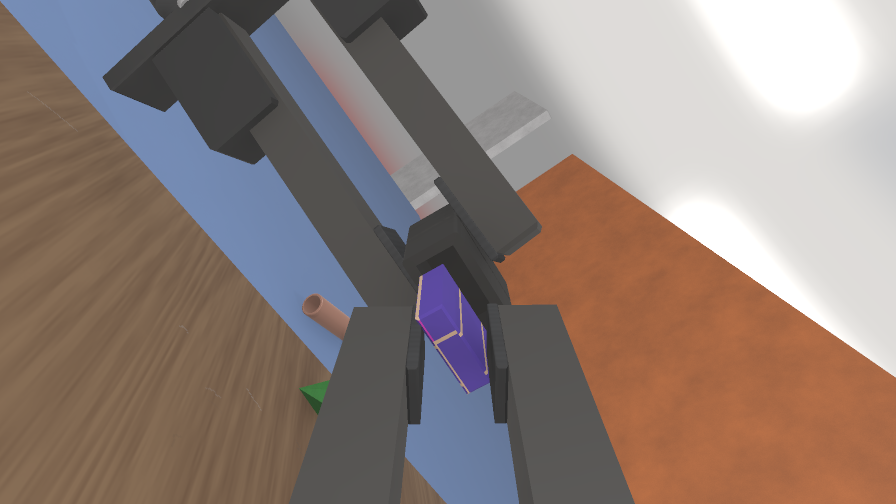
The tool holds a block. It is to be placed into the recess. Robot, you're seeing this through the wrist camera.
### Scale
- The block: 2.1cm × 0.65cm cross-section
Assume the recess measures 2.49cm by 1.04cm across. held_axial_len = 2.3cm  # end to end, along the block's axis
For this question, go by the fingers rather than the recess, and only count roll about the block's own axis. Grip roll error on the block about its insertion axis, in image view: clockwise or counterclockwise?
counterclockwise
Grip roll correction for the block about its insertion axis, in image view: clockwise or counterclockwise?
clockwise
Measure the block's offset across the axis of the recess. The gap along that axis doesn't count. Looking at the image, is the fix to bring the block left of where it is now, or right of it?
The fix is to bring it right.
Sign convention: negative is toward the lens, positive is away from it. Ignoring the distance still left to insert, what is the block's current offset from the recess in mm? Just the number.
0.8
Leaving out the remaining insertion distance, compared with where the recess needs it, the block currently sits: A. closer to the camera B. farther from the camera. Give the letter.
B
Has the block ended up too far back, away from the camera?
Yes
